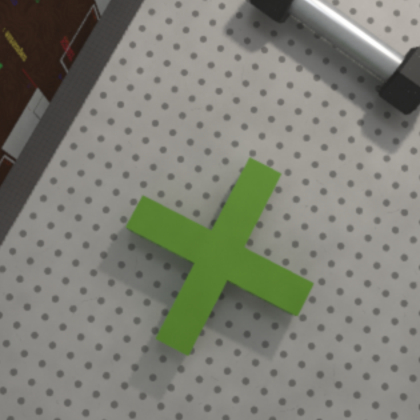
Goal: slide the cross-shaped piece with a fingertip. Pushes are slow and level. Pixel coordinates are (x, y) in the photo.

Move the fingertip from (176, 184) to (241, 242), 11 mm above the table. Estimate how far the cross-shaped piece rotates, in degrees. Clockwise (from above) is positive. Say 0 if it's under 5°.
23
